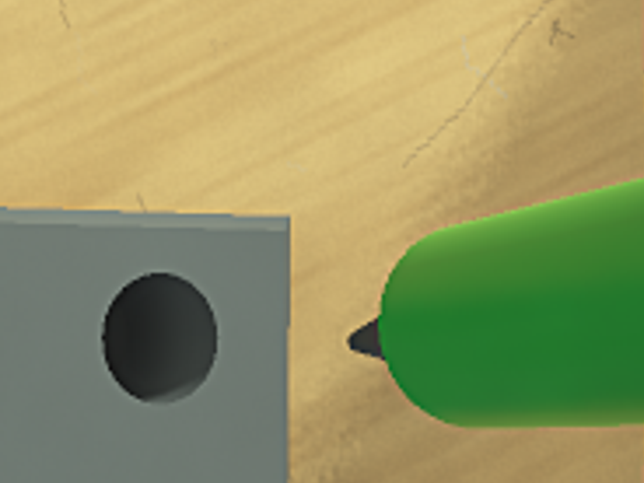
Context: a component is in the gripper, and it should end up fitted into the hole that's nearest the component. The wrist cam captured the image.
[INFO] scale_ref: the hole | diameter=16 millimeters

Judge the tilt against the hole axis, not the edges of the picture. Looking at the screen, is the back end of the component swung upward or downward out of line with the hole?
upward

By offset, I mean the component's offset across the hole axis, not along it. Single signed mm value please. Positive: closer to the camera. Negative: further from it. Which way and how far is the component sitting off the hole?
3.1

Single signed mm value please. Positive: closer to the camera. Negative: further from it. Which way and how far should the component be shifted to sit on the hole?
-3.1

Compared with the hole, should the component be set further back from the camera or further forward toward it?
Further back

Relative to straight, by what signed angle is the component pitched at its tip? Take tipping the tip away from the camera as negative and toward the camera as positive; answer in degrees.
-11°

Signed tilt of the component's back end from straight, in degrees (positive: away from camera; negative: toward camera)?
-11°

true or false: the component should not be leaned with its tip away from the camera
true
